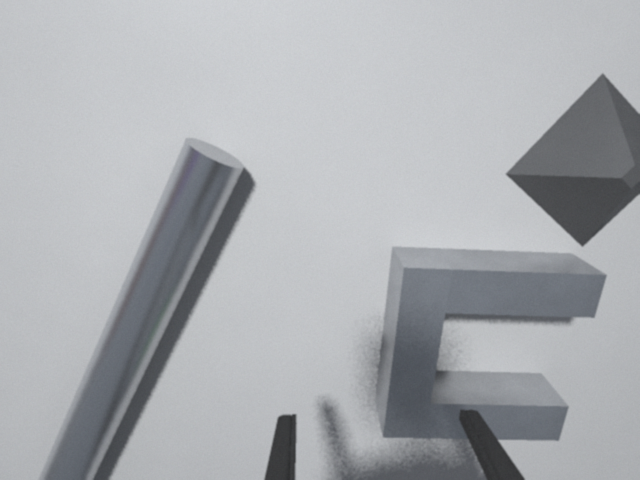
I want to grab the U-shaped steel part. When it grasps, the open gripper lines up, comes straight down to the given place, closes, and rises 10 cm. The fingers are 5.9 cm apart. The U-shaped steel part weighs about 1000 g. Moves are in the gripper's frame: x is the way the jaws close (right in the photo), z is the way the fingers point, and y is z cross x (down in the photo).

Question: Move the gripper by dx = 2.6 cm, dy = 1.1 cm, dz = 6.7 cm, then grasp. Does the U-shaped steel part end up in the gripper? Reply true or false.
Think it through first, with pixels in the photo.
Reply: Open fingertips: (349, 340) and (462, 338)
Their height above the table: 0.5 cm
Way in: clear.
The fingers overlap it by 2.2 cm from their tips.
Width at the pads: 2.1 cm
Once gripped, the pads press on it head-on.
Weight: about 1000 g
Center of mass: (462, 345), 2.7 cm horizontally from the middle of where it's gripped
The pads can hold that.
Answer: true

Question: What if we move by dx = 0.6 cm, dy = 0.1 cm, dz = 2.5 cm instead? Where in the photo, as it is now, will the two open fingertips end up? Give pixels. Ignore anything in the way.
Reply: (312, 376) and (453, 373)

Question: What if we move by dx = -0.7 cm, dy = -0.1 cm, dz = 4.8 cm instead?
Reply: (282, 343) and (409, 340)

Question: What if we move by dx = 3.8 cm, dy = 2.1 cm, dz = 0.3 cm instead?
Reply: (396, 454) and (548, 450)

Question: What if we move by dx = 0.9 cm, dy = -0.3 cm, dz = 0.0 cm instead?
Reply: (322, 410) and (485, 406)

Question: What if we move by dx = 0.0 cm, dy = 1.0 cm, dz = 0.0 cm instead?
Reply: (297, 440) and (456, 436)
